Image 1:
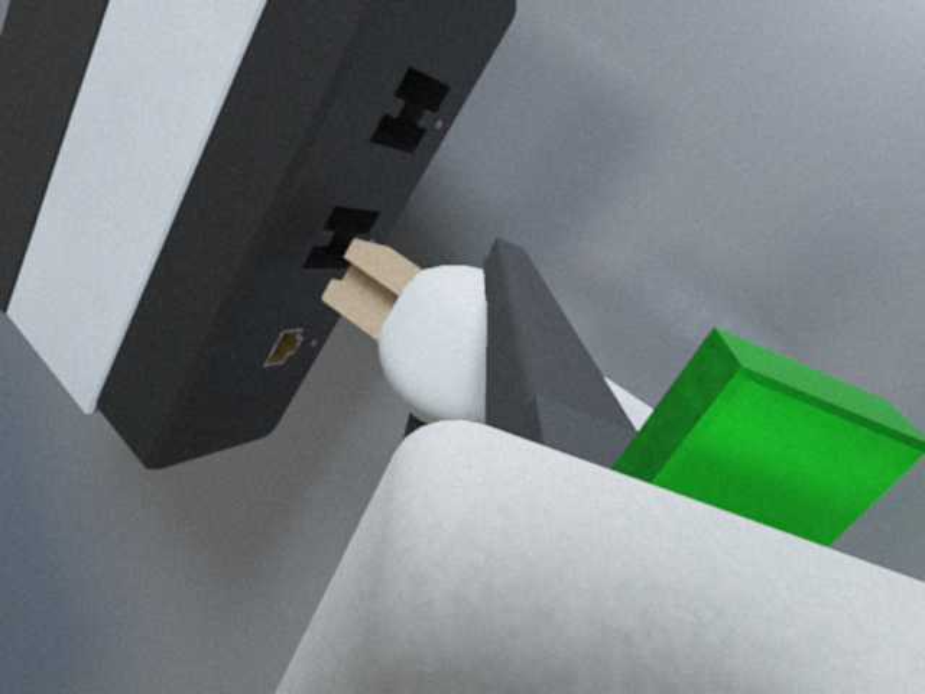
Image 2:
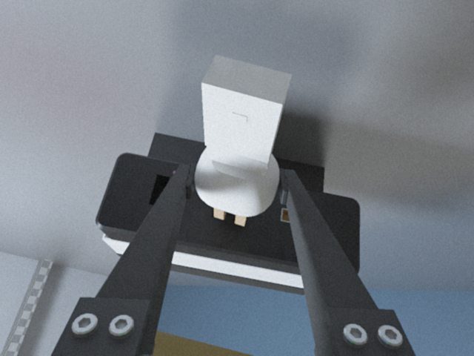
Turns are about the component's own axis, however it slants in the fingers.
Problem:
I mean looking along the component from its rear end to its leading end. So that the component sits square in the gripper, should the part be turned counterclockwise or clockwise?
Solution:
counterclockwise

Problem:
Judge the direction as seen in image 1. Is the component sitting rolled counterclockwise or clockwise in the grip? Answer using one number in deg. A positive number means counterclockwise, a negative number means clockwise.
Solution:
-15.5

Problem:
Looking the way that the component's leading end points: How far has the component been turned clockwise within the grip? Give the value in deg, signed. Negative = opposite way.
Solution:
15.5
